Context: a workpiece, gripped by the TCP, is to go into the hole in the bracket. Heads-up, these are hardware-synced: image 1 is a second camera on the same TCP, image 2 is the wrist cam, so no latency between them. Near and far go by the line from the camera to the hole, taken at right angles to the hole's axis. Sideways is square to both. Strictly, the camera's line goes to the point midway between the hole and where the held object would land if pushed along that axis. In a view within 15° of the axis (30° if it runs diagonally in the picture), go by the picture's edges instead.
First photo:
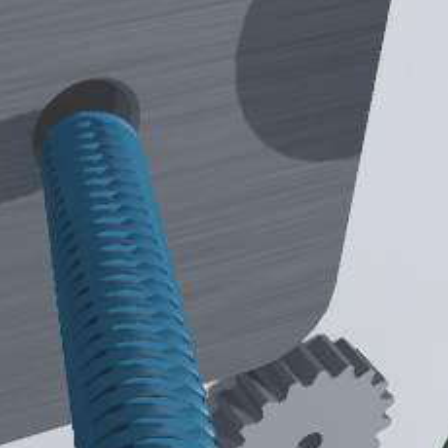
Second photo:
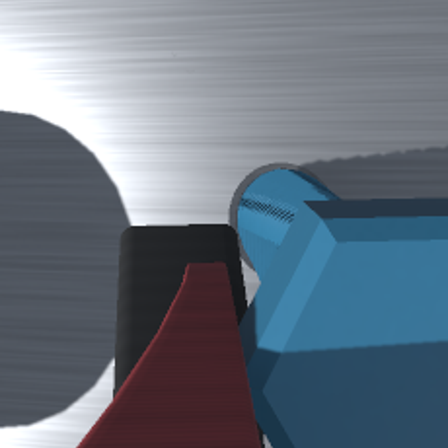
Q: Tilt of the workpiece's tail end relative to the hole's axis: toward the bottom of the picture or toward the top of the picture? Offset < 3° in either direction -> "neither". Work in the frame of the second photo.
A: down
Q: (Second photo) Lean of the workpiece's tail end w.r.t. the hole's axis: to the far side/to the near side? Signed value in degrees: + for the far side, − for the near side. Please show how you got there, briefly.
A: Tip at (284, 218)
50 mm back along its center line: (348, 294)
If it were straight, that would be at (138, 276)
The difference has a component of 178.5 px to the near side
At about 11.61 px/mm, that's 178.5 / 11.61 = 15.4 mm
Its tail end leans asin(15.4 / 50) = 18° that way, so its tip points to the far side
Final answer: -18
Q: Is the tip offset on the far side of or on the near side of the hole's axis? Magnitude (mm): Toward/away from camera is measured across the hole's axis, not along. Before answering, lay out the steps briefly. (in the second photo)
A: The second photo: tip at (284, 218), hole at (283, 221)
The first photo: tip at (90, 151), hole at (86, 129)
Let g be the gap along the axis, d the offset away from the second photo's camera, and s the offset downward in the second photo
s ≈ -0.3 mm
In the second photo it looks -0.4 mm out along the axis: 0.27 g + 0.96 d = -0.4
In the first photo it looks 2.2 mm out along the axis: 0.67 g + 0.18 d - 0.72 s = 2.2
Solving: g = 3.3 mm, d = -1.4 mm
Final answer: near side, 1.4 mm
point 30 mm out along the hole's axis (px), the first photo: (219, 286)
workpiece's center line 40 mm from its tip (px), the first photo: (137, 400)
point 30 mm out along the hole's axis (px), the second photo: (210, 251)
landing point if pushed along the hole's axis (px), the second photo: (291, 215)
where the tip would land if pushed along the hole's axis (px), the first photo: (78, 137)
